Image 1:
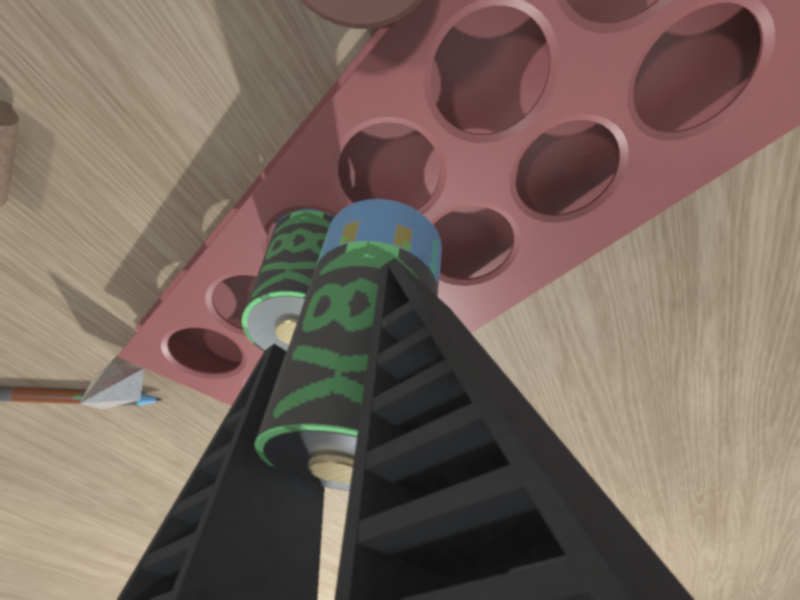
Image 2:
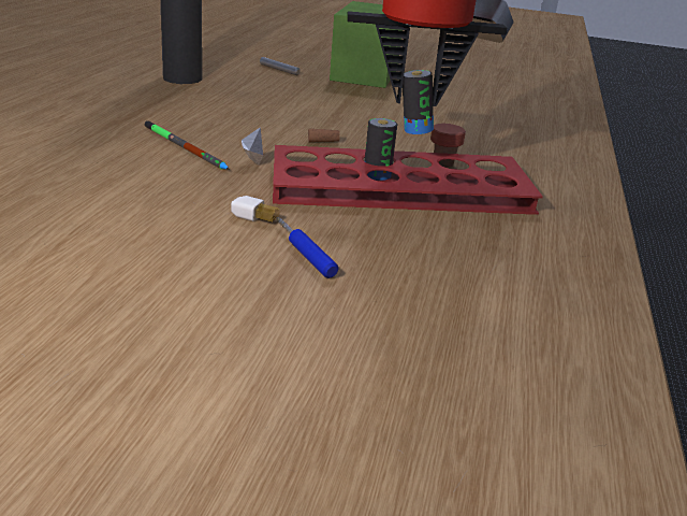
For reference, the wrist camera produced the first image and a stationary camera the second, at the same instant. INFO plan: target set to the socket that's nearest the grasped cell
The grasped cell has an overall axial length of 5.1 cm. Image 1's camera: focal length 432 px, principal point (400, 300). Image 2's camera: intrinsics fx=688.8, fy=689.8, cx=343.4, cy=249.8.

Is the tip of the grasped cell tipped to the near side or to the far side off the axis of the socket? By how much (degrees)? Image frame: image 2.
far side, 1°
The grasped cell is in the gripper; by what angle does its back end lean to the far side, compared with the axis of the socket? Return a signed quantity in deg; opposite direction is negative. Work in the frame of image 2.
-1
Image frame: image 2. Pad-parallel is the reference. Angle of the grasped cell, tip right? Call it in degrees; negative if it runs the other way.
+10
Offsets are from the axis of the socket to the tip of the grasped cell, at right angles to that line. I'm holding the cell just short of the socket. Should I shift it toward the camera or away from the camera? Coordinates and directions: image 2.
I should shift it away from the camera.
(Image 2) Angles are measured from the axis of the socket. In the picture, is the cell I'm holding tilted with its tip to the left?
No
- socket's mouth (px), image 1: (389, 175)
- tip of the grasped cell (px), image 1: (384, 245)
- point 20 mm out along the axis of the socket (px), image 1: (388, 214)
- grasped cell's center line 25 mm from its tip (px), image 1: (366, 333)
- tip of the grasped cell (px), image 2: (419, 129)
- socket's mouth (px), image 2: (416, 161)
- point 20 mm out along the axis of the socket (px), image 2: (419, 140)
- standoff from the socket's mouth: 30 mm
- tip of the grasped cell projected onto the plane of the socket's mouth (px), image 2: (414, 161)
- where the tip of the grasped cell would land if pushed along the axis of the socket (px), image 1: (385, 182)
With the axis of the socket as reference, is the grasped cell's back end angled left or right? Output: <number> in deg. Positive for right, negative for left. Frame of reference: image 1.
-7
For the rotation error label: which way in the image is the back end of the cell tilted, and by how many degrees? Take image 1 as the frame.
Left, 7°
